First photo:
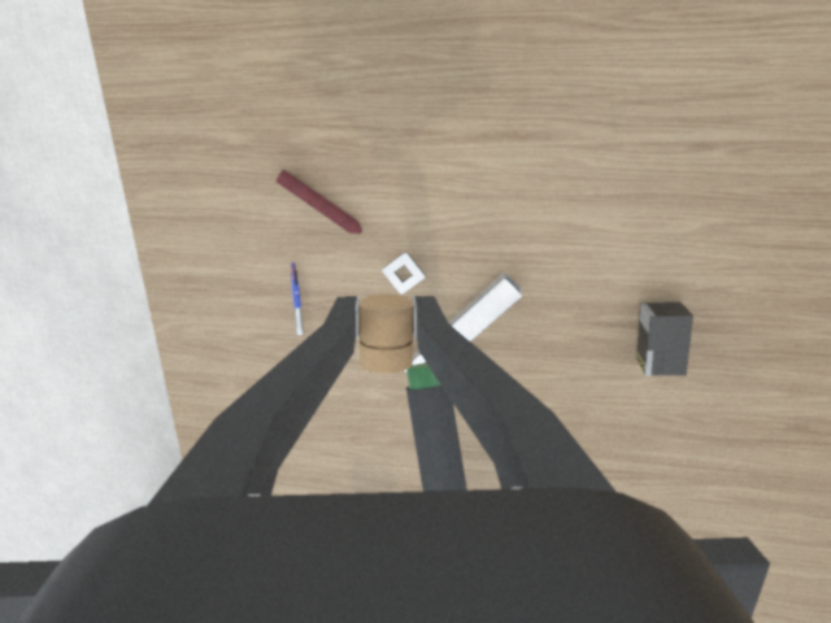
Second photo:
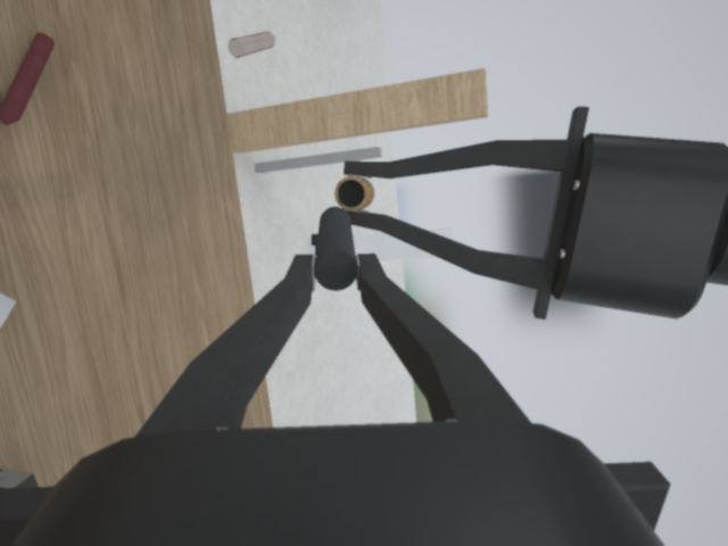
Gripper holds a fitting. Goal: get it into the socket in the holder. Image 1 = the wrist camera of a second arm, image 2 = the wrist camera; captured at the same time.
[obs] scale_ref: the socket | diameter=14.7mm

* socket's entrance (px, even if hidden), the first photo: (386, 363)
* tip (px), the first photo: (424, 364)
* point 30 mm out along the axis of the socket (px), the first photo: (386, 437)
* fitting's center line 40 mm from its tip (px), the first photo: (441, 467)
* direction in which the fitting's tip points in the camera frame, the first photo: [-0.16, -0.99, -0.03]
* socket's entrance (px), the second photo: (351, 193)
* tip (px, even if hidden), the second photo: (335, 218)
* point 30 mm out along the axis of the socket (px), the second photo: (338, 194)
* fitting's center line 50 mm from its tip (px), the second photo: (335, 246)
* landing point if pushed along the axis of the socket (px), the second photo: (336, 218)
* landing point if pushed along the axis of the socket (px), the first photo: (424, 356)
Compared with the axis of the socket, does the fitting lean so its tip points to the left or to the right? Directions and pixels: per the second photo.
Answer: left
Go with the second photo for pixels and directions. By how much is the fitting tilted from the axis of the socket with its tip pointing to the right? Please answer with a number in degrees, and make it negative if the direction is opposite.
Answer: -14
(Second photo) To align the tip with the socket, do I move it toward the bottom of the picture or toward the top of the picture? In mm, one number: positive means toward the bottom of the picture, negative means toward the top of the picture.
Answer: -13.5
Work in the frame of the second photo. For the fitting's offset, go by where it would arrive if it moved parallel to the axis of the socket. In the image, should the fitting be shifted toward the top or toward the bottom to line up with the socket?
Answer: Toward the top
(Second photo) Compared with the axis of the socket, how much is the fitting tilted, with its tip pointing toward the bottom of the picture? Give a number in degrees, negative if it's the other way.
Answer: -11
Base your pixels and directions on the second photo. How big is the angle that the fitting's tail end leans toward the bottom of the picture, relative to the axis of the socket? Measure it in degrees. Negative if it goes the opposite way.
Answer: +11
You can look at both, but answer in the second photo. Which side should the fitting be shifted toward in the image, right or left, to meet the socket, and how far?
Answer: Right, 8.5 mm
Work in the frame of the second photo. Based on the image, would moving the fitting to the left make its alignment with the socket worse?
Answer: Yes
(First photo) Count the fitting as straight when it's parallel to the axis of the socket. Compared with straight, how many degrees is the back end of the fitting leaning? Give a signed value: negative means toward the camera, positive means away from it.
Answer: -15°
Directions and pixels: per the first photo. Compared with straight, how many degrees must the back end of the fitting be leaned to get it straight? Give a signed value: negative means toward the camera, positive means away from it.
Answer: +15°
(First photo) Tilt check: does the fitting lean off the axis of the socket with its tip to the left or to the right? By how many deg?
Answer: left, 10°
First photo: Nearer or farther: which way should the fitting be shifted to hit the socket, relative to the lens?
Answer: Nearer
